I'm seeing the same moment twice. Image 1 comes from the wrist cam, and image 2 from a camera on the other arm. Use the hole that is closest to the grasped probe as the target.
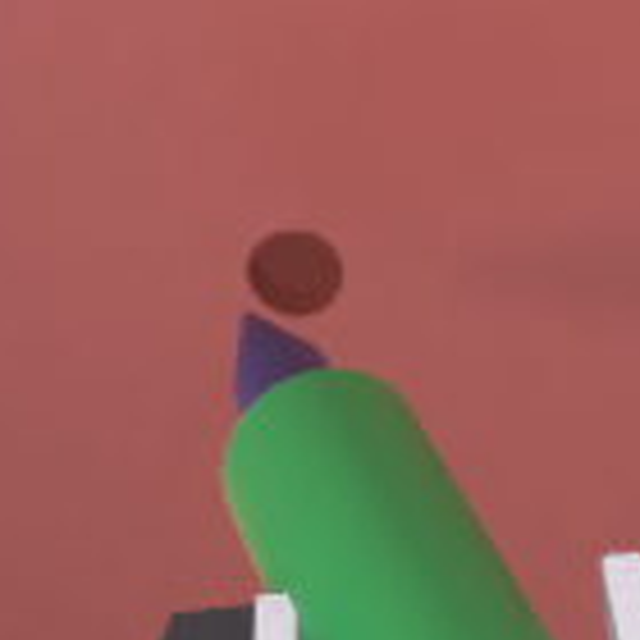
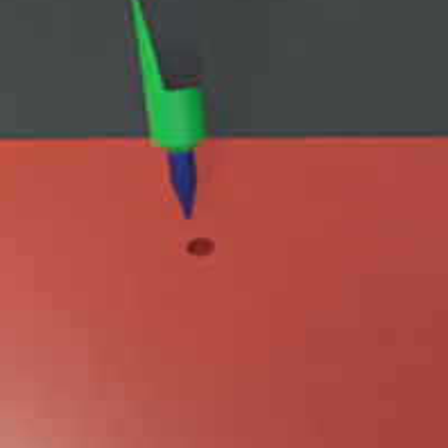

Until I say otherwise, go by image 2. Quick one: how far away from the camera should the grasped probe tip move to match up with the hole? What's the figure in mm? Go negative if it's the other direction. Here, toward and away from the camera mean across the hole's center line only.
+1.5
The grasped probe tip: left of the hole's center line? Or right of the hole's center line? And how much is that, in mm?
1.9 mm left
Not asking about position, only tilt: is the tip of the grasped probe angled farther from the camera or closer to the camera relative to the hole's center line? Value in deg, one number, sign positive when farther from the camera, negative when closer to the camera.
-21
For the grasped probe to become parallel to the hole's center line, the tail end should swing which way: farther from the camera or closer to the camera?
closer
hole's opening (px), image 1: [295, 273]
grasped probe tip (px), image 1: [248, 318]
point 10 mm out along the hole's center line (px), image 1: [275, 354]
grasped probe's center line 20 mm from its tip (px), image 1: [335, 486]
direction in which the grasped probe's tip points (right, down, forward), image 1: [-0.29, -0.25, 0.92]
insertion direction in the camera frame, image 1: [0.07, -0.30, 0.95]
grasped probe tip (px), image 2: [188, 220]
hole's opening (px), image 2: [201, 247]
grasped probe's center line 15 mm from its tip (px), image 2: [180, 149]
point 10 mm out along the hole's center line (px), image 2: [197, 210]
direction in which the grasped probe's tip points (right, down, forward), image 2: [0.06, 0.89, 0.45]
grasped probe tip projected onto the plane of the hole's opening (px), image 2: [192, 252]
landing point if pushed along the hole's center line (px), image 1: [267, 247]
